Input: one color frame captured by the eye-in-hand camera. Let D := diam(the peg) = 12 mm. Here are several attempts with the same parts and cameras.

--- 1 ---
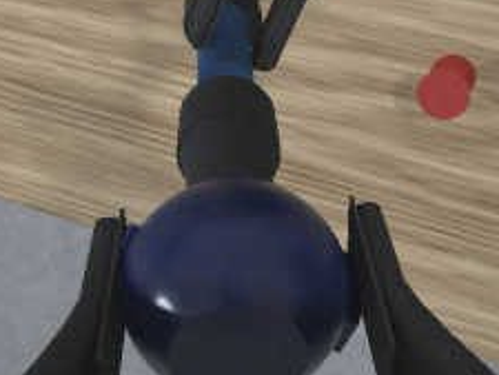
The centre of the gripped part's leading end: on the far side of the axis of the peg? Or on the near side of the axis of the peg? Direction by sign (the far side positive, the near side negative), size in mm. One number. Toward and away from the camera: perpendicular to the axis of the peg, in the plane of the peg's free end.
0.0

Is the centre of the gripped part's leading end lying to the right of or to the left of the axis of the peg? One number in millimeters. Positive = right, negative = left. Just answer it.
0.0
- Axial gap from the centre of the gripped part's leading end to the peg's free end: 12.7 mm

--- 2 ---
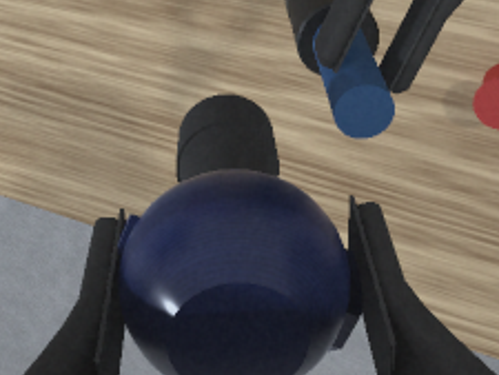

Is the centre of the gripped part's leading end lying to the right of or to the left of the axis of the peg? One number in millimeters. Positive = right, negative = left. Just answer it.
-27.2
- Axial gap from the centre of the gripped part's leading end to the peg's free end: 1.8 mm

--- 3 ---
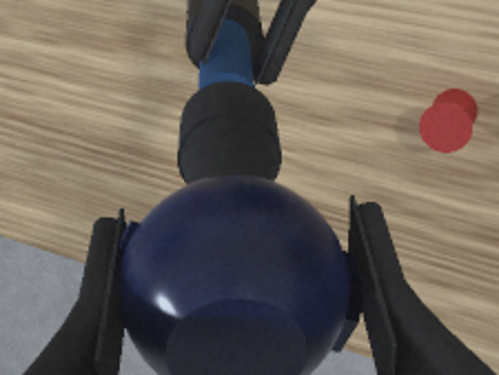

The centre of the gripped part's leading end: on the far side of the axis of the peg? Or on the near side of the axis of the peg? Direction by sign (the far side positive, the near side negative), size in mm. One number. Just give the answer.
0.0

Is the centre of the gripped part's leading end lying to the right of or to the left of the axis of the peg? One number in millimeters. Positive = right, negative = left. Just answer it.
0.0
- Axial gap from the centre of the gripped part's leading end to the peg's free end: 11.6 mm

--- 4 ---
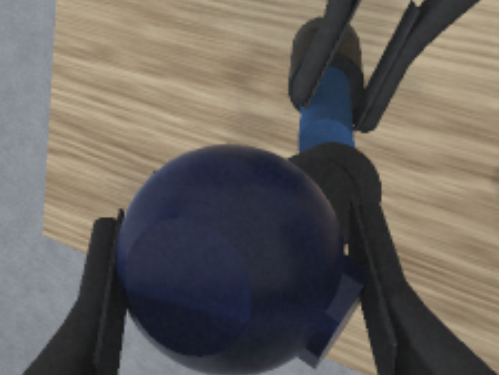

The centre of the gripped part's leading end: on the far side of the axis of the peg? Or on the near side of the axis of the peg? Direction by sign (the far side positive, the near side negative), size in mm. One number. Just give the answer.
1.7

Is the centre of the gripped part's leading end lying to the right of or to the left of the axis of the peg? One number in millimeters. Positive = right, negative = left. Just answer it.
1.7
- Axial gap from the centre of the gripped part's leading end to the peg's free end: 16.8 mm
